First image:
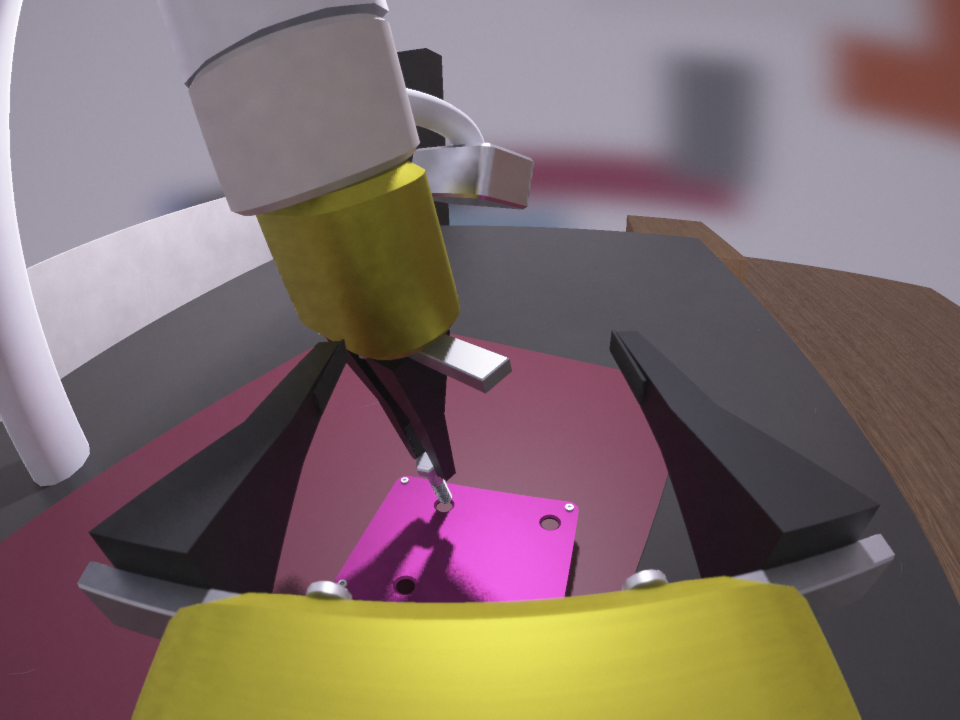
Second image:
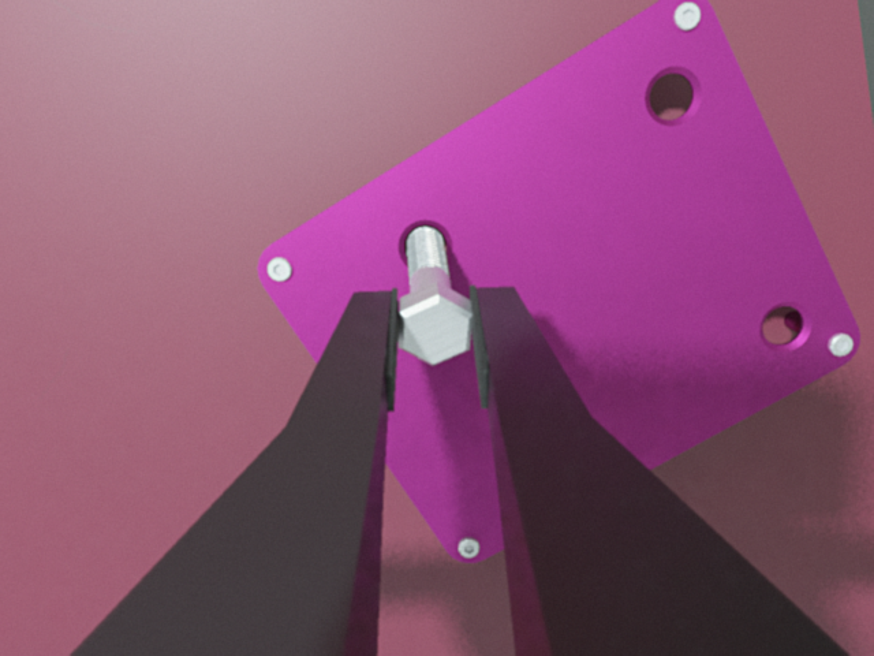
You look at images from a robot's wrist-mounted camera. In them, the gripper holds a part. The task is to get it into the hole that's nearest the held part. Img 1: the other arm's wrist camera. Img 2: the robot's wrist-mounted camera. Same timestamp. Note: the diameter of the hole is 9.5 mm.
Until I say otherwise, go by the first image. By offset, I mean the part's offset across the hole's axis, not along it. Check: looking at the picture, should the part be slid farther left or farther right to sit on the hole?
Farther left
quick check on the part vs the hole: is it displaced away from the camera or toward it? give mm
away from the camera, 0.9 mm
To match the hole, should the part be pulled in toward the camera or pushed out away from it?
Pulled in
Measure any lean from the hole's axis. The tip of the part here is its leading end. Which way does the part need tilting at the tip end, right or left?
Left
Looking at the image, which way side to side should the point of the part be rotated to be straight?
Left
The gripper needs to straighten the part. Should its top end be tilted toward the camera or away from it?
away
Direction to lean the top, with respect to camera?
Away from the camera.
